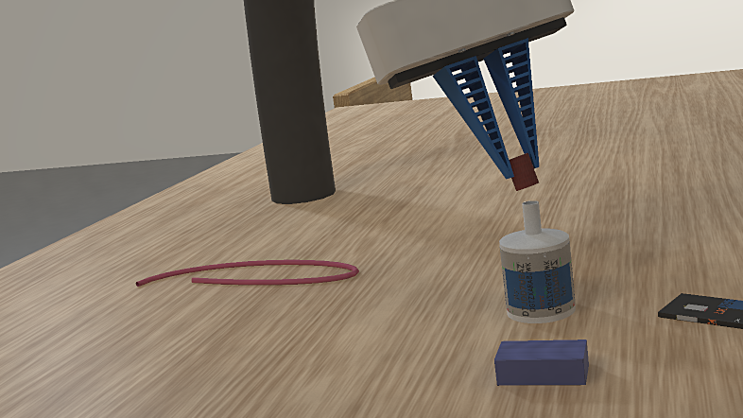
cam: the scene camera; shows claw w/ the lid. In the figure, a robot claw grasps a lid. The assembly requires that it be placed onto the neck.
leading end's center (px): [527, 186]
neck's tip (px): [530, 202]
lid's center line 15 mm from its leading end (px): [519, 165]
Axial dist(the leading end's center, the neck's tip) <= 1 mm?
no
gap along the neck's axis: 9 mm
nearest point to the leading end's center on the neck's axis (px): [529, 188]
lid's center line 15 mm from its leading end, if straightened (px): [525, 164]
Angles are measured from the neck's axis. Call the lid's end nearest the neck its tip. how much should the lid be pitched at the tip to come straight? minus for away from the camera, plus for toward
-10°
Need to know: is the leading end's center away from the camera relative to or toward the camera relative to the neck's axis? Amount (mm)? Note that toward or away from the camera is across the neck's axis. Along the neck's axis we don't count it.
Unclear from this view: probably between 3 mm away and 14 mm away. I'd look again from closer, or from another side.
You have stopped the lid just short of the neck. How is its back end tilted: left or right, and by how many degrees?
Left, 15°
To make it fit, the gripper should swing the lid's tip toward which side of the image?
Left
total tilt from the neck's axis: 18°
